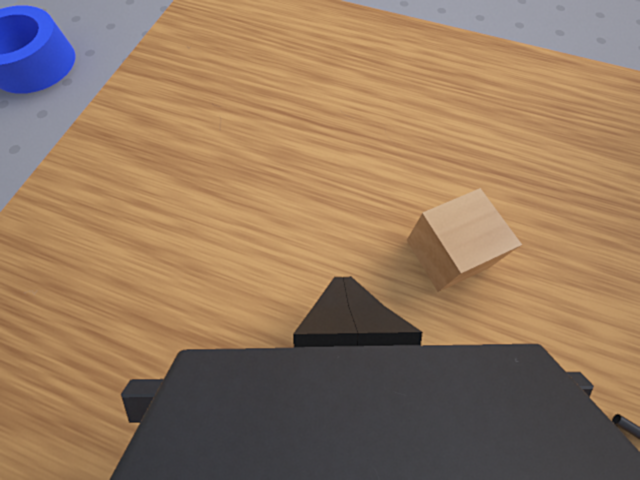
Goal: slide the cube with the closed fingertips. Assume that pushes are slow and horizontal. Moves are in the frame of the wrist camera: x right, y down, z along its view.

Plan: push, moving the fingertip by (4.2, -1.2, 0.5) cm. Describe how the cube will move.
It slides, and turns counterclockwise by about 10° (seen from above).
